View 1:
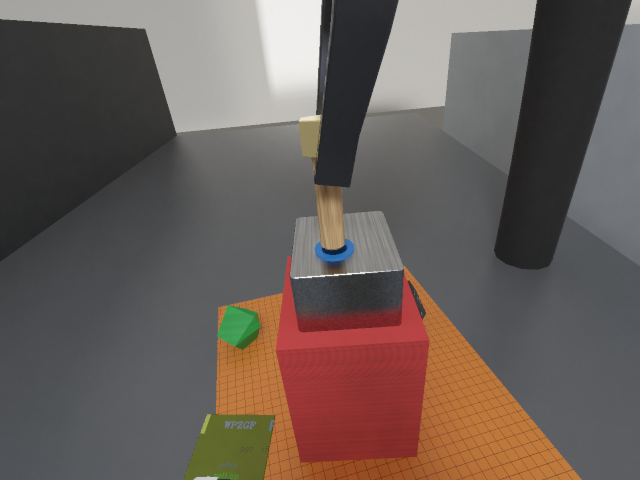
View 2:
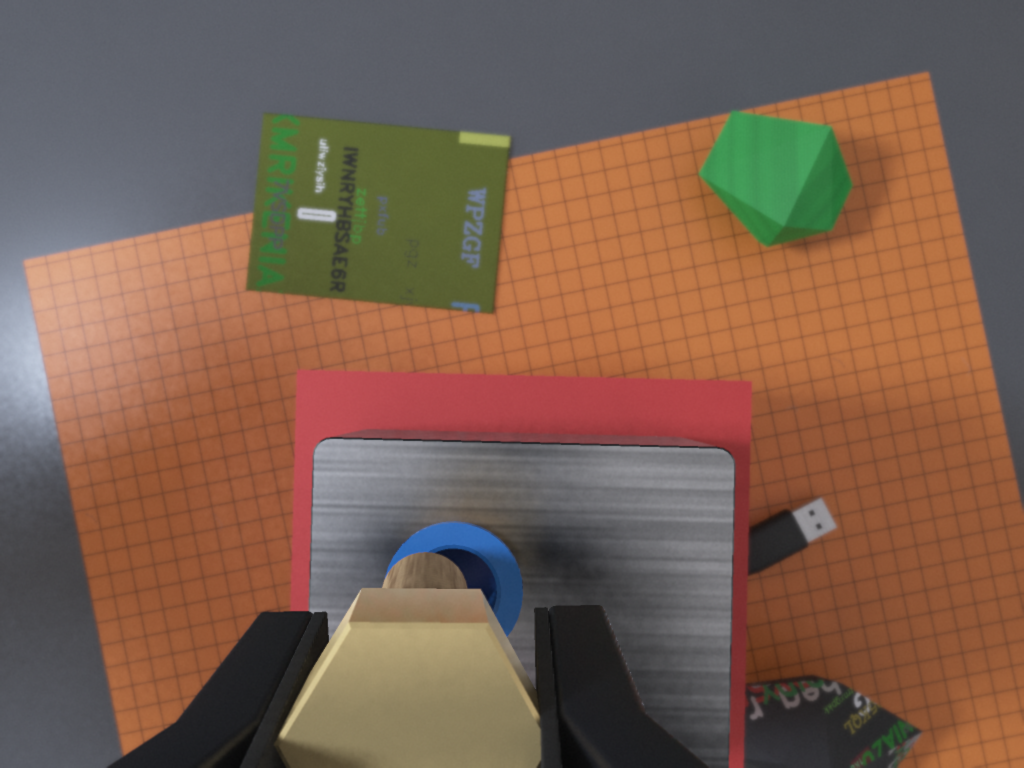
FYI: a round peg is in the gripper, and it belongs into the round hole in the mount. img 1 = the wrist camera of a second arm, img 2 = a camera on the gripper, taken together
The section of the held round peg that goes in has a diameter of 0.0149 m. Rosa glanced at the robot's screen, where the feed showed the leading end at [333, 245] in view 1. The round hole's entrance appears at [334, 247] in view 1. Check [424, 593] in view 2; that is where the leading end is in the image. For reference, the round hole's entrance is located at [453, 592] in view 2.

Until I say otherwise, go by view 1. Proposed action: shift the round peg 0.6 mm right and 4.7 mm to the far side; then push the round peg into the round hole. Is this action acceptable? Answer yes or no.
No. Tilt the round peg's rear end 5° to the near side, pivoting on its leading end. Then make that move, and slide it straight in.
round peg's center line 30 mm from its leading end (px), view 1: [329, 199]
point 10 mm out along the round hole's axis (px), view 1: [333, 233]
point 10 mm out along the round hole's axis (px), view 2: [449, 604]
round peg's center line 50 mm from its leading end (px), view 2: [419, 674]
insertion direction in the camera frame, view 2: [0.00, 0.01, 1.00]
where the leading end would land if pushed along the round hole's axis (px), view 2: [427, 588]
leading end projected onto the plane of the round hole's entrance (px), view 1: [333, 251]
